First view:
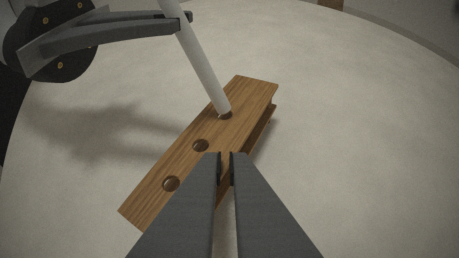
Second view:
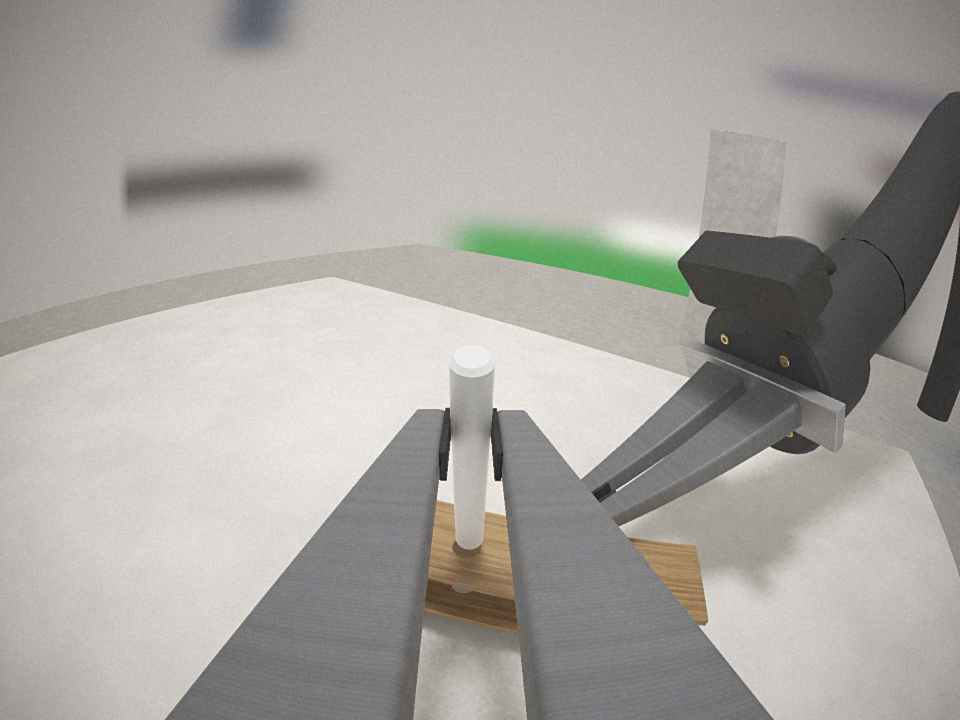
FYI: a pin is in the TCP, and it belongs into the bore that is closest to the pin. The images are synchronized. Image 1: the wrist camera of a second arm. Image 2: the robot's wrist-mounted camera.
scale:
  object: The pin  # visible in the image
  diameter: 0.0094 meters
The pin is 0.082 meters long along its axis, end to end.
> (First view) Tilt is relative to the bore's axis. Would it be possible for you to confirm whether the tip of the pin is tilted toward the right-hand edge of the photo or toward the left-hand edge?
It is tilted toward the right-hand edge.
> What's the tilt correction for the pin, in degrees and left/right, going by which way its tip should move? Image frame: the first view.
17.5° left
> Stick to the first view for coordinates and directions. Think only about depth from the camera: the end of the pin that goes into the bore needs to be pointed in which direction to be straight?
Away from the camera
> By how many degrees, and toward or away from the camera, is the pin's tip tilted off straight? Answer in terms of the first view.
9.1 degrees, toward the camera.
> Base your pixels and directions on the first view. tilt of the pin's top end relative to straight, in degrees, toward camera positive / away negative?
-9.1°
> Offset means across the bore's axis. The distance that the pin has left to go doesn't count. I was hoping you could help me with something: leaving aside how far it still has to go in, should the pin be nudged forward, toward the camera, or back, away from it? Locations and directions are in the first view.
back
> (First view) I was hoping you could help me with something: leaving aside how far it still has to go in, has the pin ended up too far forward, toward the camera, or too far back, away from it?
forward
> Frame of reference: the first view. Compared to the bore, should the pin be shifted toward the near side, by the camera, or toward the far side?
Toward the far side, 1 mm.
